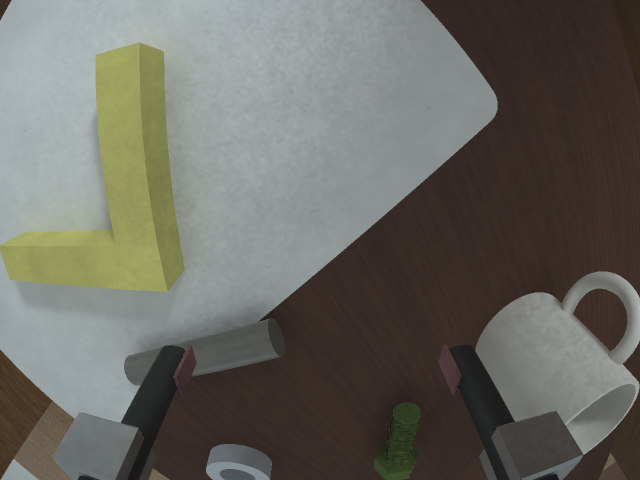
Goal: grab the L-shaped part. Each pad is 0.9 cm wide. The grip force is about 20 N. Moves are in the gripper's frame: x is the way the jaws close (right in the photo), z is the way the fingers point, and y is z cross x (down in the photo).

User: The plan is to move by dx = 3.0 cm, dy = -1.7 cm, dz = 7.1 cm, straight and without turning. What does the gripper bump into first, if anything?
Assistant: The table

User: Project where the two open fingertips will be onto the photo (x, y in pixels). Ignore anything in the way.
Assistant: (287, 241) and (454, 241)

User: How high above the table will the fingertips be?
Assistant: -0.7 cm

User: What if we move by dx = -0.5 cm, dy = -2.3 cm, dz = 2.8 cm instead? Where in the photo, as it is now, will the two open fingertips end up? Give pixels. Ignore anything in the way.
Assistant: (196, 266) and (418, 266)

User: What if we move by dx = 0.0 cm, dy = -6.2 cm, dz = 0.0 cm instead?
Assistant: (161, 189) and (472, 189)

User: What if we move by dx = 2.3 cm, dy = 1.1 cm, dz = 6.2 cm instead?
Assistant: (274, 295) and (439, 293)

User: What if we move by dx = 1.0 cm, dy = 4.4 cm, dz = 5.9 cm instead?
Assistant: (256, 346) and (411, 344)

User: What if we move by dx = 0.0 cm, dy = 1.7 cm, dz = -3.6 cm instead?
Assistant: (177, 458) and (458, 457)

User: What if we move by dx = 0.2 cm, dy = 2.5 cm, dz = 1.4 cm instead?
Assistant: (219, 375) and (422, 374)

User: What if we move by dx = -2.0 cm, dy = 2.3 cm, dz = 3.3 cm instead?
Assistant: (187, 342) and (371, 346)

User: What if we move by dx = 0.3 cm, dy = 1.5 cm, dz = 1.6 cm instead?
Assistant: (218, 356) and (427, 355)
